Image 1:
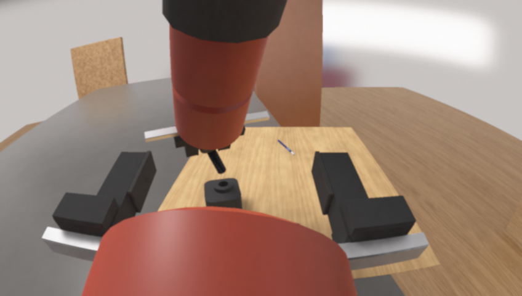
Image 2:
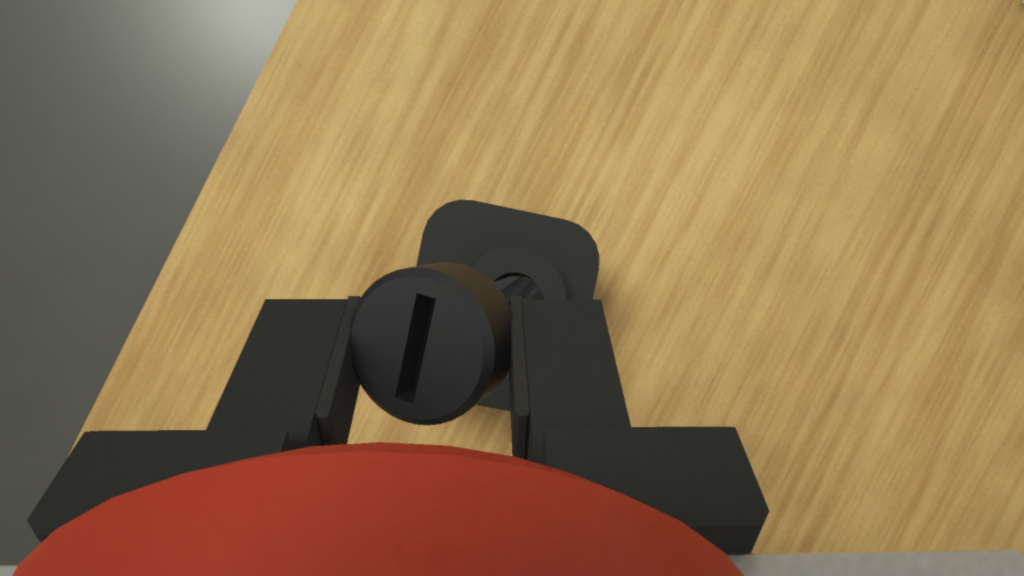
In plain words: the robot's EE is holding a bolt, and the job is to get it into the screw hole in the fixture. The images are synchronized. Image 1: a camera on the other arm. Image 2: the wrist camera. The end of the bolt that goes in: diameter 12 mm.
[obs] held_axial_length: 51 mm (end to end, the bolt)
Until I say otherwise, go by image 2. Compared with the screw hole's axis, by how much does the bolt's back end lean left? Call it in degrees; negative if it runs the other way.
+19
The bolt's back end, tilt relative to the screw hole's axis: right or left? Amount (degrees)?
left, 19 degrees
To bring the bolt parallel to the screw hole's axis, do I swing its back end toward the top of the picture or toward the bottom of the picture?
up
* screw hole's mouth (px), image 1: [223, 183]
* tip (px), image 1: [222, 171]
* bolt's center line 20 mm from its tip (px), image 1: [215, 159]
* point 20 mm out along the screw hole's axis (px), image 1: [221, 170]
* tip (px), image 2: [519, 302]
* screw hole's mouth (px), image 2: [513, 299]
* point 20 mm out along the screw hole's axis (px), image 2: [517, 303]
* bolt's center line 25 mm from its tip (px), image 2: [479, 320]
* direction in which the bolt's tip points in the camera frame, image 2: [0.30, -0.11, 0.95]
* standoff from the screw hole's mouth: 0.019 m
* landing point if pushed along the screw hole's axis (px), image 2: [516, 298]
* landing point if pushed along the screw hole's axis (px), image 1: [223, 183]
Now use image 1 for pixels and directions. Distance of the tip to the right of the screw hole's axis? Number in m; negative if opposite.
0.000
